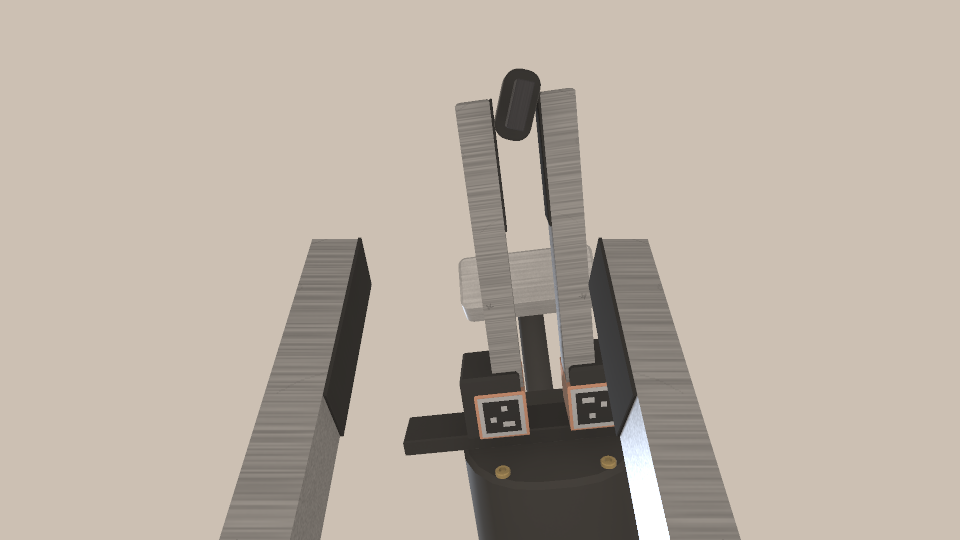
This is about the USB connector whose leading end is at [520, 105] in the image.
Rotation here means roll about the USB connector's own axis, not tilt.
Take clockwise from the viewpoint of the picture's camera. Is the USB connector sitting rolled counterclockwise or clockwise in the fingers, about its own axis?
Clockwise

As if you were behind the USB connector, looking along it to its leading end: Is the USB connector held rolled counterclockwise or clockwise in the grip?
Counterclockwise

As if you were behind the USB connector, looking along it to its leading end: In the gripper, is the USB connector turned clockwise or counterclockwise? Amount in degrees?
Counterclockwise, 19 degrees
